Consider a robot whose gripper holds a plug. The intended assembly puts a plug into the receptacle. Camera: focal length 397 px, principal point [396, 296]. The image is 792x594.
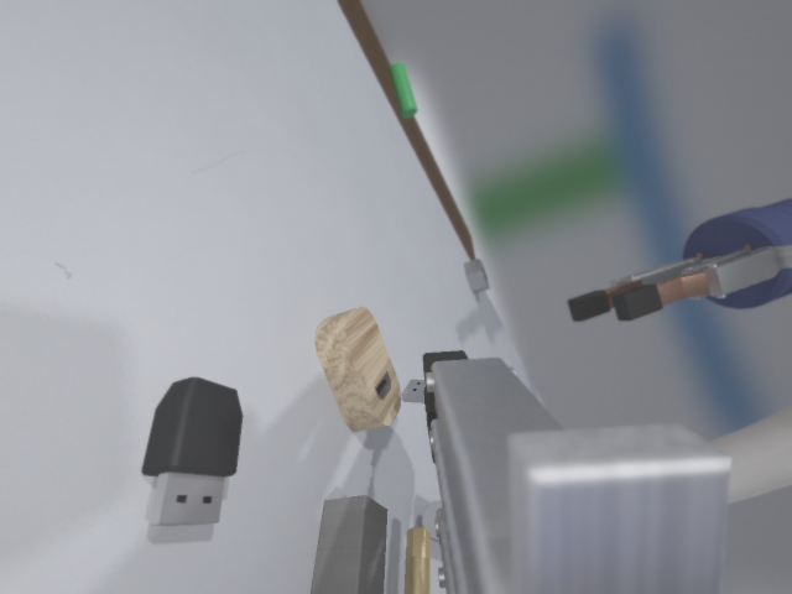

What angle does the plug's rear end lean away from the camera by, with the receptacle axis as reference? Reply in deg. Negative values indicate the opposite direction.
+6.0

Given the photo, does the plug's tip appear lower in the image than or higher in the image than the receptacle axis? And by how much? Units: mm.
Lower, 3.8 mm

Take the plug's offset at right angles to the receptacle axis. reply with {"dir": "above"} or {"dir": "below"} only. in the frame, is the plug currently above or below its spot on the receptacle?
{"dir": "below"}

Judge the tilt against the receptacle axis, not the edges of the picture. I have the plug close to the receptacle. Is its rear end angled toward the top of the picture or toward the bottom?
Bottom
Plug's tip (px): [406, 391]
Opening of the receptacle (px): [384, 386]
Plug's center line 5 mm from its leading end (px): [418, 391]
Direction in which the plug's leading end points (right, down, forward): [-0.96, 0.02, 0.29]
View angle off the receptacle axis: 65.3°
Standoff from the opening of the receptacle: 8.6 mm
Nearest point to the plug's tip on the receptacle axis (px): [403, 381]
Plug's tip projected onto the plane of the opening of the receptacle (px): [387, 395]
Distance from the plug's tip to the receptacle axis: 3.9 mm
